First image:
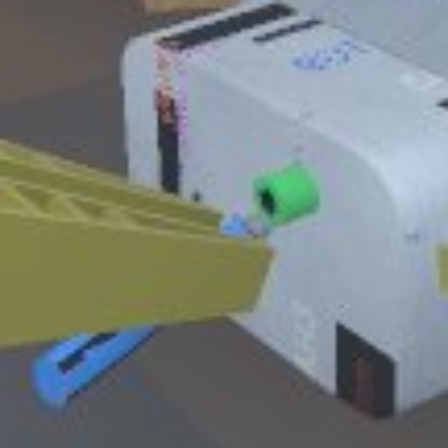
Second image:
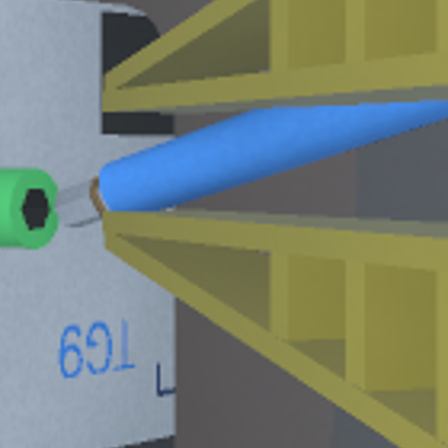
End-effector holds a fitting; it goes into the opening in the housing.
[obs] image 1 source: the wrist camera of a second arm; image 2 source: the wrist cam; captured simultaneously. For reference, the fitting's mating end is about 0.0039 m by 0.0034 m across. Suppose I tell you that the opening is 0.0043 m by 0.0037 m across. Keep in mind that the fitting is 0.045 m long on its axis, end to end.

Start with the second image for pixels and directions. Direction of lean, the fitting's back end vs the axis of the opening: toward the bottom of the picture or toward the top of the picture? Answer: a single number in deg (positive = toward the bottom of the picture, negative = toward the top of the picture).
-17

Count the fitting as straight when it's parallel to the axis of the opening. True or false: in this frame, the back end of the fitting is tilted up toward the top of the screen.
True

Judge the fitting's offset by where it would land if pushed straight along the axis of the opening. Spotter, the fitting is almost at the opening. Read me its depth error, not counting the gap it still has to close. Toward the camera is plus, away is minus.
-3 mm

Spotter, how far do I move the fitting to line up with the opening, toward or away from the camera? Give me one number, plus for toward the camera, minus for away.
+3 mm

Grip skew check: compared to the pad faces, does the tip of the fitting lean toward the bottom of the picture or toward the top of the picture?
down

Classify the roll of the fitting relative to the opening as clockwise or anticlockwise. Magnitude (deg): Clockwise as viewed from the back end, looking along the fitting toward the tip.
Hard to tell from this view: probably between 19 degrees clockwise and 9 degrees anticlockwise. A closer look or another angle would help.
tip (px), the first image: [262, 223]
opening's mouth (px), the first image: [268, 202]
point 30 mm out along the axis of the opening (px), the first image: [87, 270]
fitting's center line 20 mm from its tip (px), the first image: [175, 288]
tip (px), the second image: [66, 209]
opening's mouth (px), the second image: [35, 208]
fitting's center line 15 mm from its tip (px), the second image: [209, 160]
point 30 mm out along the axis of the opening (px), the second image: [358, 218]
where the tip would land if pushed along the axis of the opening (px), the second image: [57, 209]
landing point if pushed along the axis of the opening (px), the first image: [268, 221]

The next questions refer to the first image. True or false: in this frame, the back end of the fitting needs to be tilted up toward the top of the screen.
True

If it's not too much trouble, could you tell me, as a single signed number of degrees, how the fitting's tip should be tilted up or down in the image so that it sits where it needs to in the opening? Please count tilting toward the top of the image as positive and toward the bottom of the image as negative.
-11°

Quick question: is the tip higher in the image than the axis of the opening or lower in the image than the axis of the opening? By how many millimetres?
2 mm lower

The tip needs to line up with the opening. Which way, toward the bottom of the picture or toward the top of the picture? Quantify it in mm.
2 mm up
